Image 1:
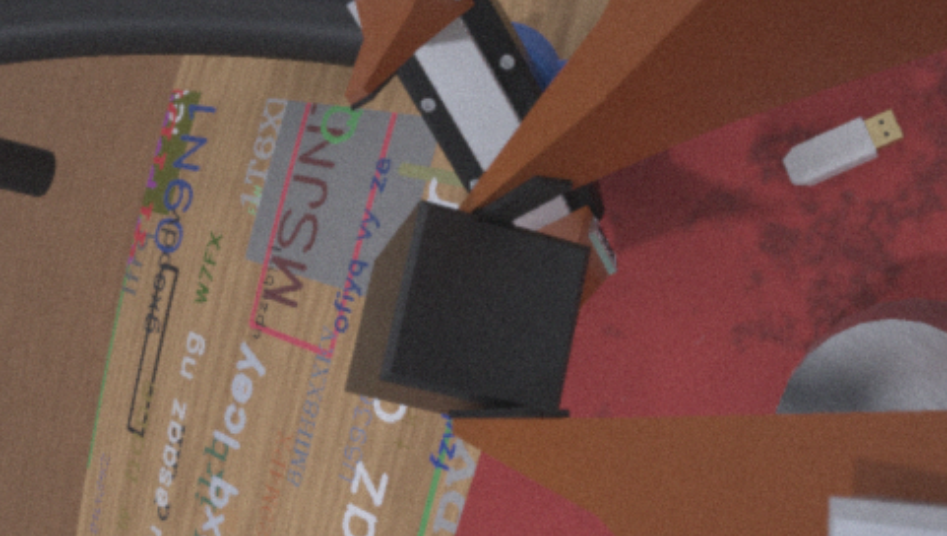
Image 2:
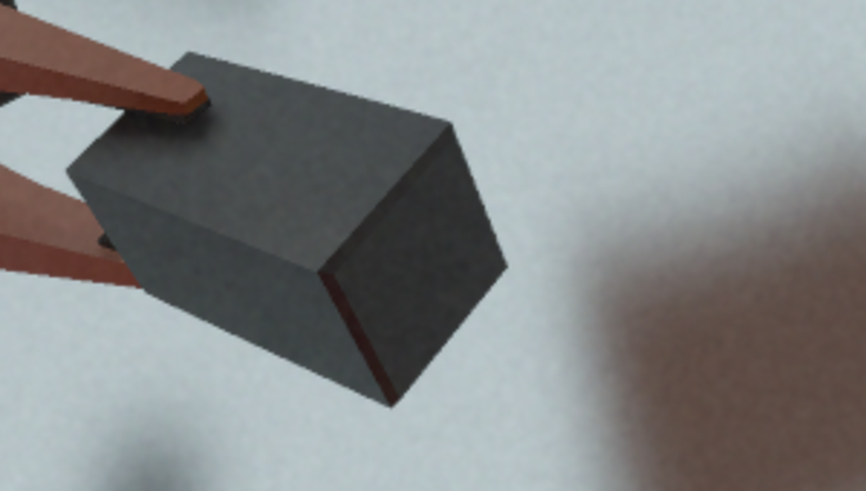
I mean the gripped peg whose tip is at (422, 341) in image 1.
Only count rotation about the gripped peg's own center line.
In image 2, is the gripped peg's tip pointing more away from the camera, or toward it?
toward
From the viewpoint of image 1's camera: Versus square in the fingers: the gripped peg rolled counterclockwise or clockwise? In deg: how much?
clockwise, 11°
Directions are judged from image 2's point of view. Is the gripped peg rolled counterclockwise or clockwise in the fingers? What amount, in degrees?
counterclockwise, 11°
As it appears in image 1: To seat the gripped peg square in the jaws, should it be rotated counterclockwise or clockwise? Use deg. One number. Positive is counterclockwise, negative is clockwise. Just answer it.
11
